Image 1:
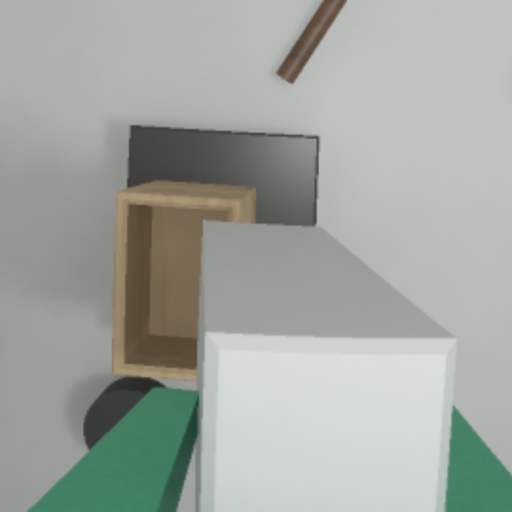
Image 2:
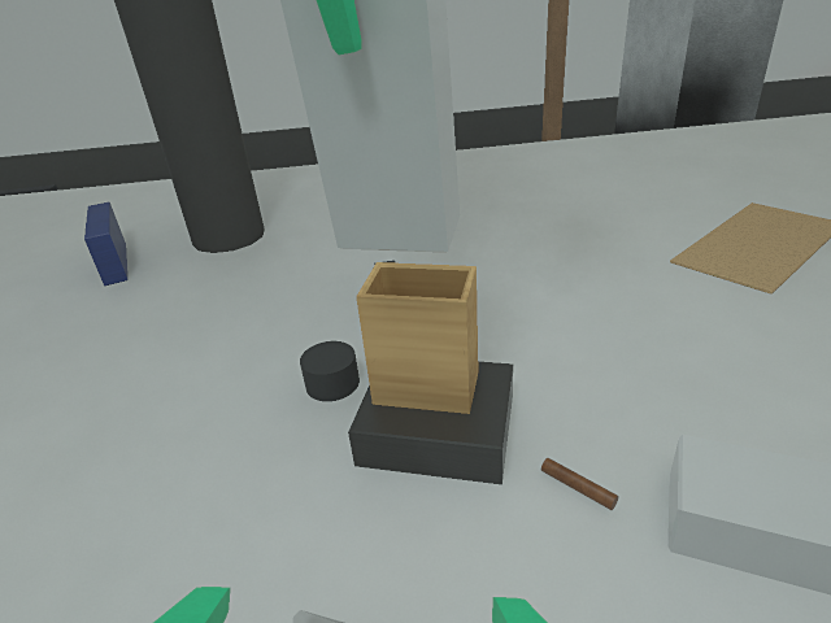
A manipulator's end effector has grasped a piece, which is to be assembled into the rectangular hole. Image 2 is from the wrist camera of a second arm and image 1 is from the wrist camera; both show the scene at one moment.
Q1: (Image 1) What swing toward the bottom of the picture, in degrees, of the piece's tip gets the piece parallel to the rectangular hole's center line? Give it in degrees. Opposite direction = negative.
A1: 1
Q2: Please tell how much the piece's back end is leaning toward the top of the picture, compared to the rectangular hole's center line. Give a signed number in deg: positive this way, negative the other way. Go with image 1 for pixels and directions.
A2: -1
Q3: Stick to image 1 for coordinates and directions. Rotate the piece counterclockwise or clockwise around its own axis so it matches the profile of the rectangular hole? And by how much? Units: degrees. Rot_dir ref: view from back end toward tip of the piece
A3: Counterclockwise, 1°
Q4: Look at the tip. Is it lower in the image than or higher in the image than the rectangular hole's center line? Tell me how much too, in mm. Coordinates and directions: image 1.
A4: 0 mm
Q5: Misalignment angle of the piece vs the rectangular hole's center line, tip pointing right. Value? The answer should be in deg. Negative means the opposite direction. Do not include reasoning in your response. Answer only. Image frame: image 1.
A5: -7
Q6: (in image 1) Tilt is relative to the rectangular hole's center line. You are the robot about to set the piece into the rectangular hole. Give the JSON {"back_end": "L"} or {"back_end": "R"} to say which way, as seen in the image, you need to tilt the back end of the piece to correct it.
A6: {"back_end": "L"}
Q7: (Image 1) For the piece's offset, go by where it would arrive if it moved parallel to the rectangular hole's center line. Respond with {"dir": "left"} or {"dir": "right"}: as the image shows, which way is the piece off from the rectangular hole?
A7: {"dir": "right"}
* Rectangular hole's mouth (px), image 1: (174, 289)
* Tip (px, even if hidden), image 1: (257, 317)
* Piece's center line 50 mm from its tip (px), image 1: (280, 390)
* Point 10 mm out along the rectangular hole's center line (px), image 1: (167, 297)
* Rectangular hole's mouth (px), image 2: (417, 280)
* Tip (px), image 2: (400, 234)
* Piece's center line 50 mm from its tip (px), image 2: (377, 77)
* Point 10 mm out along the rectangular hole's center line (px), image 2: (416, 257)
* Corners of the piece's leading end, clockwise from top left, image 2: (360, 218), (456, 220), (445, 252), (343, 248)
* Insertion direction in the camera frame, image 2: [0.07, 0.84, 0.53]
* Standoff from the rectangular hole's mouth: 29 mm
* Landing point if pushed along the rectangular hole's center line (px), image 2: (407, 307)
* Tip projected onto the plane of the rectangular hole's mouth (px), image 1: (265, 292)
